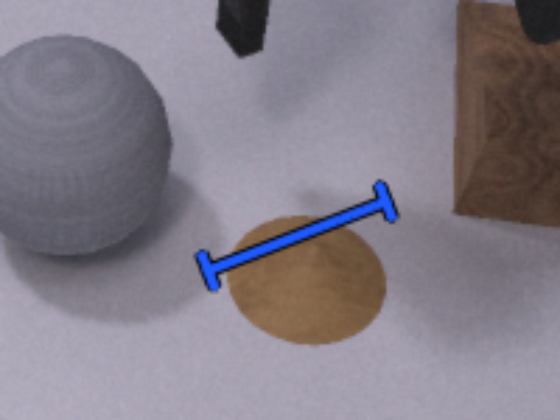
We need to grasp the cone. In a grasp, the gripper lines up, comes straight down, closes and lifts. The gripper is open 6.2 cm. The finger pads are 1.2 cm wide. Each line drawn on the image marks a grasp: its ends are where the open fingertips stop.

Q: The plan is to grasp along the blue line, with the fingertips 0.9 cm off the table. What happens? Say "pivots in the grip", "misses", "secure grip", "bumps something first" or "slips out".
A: slips out
